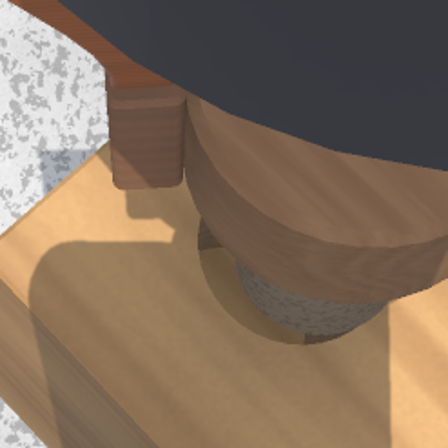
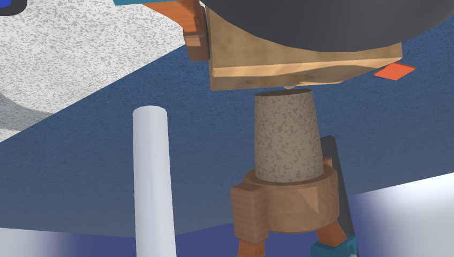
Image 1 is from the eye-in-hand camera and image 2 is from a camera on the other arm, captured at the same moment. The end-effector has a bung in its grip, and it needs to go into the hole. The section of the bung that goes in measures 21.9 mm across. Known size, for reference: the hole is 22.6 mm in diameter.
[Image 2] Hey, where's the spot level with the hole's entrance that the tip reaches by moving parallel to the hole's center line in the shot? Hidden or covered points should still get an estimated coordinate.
(282, 78)
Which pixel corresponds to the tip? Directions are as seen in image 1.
(318, 254)
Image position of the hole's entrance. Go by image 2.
(279, 80)
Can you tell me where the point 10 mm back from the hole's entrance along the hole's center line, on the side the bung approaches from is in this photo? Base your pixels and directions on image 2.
(281, 110)
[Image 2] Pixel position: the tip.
(283, 92)
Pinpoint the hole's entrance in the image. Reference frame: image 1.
(297, 245)
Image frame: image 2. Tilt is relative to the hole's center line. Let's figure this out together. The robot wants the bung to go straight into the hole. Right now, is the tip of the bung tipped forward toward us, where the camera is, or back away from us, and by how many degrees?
Forward toward us, 11 degrees.
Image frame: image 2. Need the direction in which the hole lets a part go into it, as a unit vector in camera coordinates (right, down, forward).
[-0.06, -1.00, 0.01]
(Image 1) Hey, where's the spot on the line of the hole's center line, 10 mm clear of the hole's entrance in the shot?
(320, 218)
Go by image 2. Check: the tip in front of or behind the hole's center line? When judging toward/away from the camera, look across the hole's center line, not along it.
in front
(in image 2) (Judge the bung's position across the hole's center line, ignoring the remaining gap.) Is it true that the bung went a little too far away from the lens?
No
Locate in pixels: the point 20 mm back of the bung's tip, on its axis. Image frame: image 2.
(287, 153)
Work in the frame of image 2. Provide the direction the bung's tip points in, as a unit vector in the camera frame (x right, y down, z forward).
[-0.10, -0.98, -0.17]
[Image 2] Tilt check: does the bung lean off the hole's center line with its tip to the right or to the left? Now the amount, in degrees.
left, 1 degree
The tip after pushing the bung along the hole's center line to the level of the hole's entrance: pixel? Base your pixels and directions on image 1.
(308, 265)
